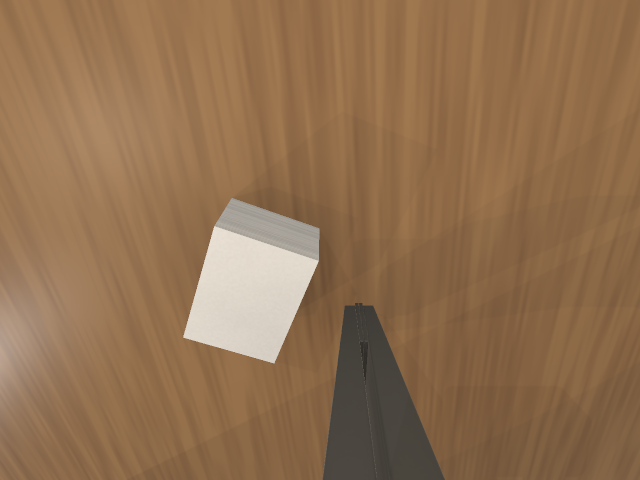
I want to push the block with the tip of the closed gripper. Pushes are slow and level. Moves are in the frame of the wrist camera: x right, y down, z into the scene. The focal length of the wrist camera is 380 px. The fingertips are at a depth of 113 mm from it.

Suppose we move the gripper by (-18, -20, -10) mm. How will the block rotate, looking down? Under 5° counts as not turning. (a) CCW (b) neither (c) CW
a
